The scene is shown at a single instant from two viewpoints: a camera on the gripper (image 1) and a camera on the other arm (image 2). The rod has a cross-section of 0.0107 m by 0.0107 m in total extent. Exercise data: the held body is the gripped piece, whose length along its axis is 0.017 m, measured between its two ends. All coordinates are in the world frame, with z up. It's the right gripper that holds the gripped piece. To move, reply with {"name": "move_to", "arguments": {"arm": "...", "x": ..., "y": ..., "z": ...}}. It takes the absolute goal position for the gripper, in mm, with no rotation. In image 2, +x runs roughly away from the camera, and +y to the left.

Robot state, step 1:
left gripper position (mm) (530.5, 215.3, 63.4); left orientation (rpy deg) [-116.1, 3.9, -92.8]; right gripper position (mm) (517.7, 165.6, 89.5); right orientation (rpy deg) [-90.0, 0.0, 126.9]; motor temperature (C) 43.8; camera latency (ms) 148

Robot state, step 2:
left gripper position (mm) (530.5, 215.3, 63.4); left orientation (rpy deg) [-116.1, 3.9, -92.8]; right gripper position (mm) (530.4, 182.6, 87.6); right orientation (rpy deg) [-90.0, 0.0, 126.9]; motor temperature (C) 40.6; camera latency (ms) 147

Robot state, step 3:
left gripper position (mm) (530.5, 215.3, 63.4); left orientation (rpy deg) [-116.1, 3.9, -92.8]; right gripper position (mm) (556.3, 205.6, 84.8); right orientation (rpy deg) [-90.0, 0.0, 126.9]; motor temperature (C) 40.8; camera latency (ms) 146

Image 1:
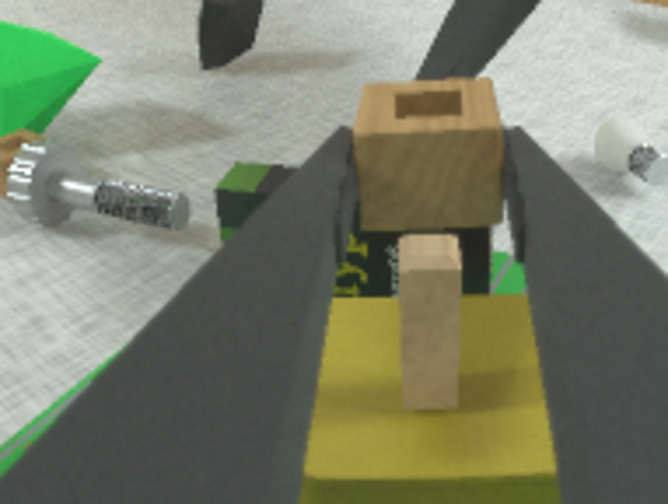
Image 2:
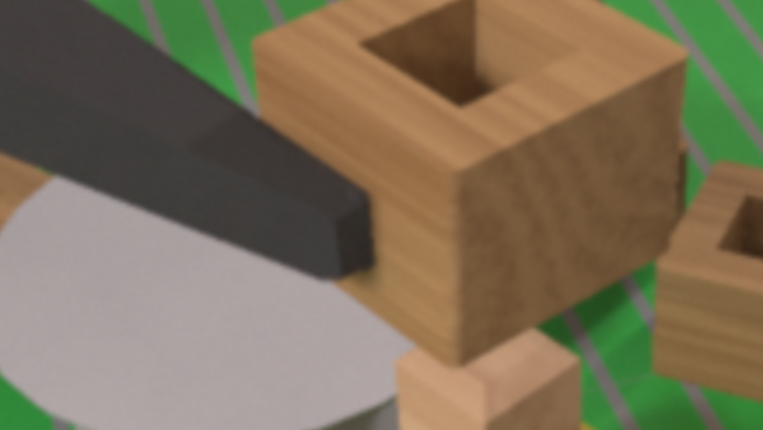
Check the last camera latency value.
146 ms
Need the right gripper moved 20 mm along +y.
{"name": "move_to", "arguments": {"arm": "right", "x": 556.3, "y": 225.6, "z": 84.8}}
